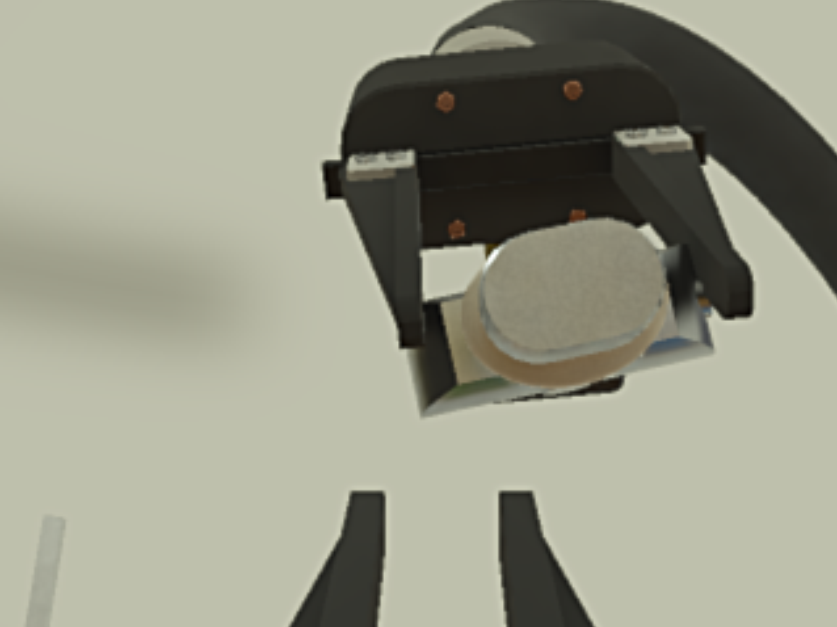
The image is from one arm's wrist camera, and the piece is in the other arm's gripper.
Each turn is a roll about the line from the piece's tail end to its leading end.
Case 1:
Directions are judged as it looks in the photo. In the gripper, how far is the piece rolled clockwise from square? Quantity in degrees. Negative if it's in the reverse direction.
-7

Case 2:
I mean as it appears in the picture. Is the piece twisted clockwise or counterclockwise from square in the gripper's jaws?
counterclockwise
